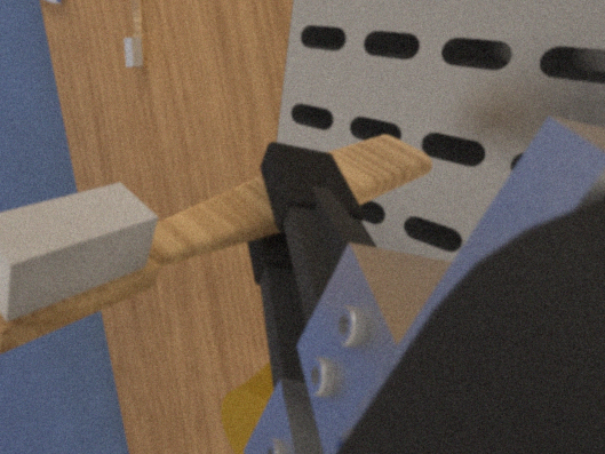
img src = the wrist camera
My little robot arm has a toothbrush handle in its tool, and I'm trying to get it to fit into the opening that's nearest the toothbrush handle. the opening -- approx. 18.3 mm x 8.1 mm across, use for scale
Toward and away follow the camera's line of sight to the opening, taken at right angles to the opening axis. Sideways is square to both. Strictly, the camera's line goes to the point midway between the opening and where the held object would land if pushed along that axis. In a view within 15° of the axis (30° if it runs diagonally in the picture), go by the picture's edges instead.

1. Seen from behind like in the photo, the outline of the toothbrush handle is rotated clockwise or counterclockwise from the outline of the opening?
clockwise
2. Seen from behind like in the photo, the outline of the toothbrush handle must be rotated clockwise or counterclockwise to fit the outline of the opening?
counterclockwise
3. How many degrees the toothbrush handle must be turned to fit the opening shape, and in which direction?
15° counterclockwise
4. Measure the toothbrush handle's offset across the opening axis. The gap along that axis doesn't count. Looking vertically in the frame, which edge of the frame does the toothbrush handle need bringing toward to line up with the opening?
The bottom edge
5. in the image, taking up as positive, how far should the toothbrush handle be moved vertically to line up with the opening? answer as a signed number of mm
-4 mm
